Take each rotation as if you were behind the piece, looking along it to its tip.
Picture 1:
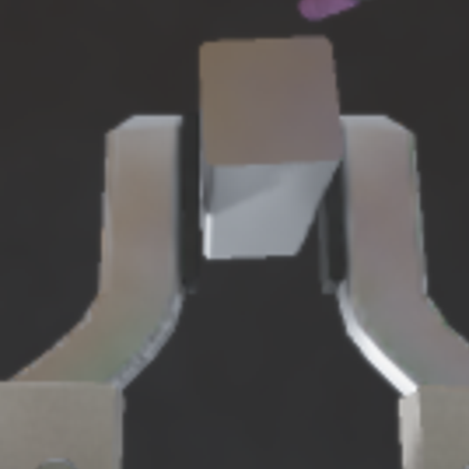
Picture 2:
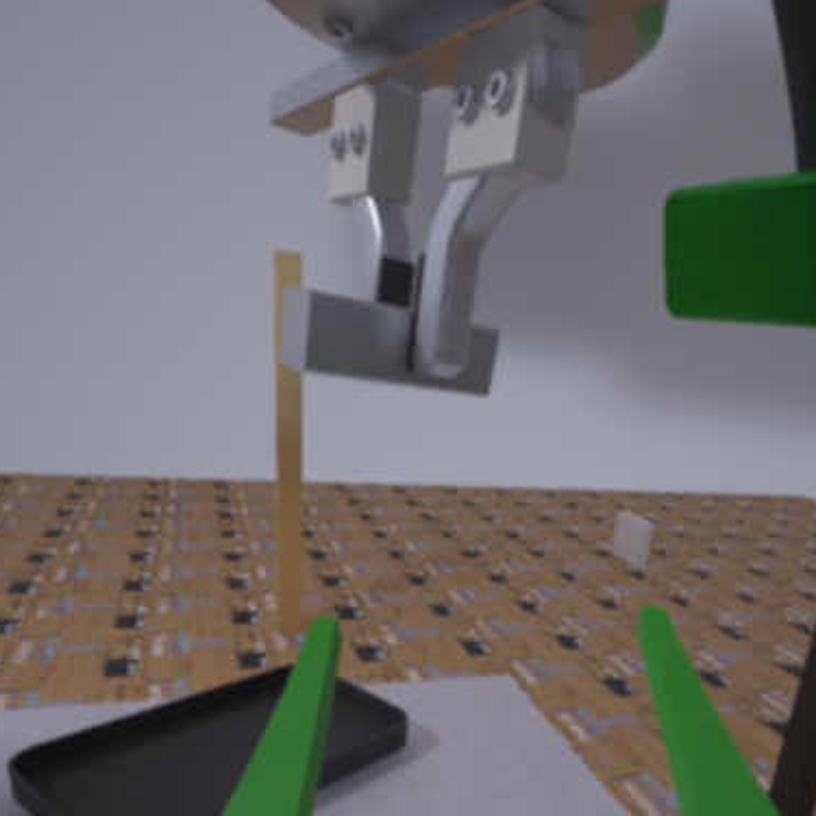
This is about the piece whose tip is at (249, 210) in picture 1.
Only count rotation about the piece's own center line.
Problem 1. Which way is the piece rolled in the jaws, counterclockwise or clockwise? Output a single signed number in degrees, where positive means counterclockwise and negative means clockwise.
4
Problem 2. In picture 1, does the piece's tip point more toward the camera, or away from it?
Away
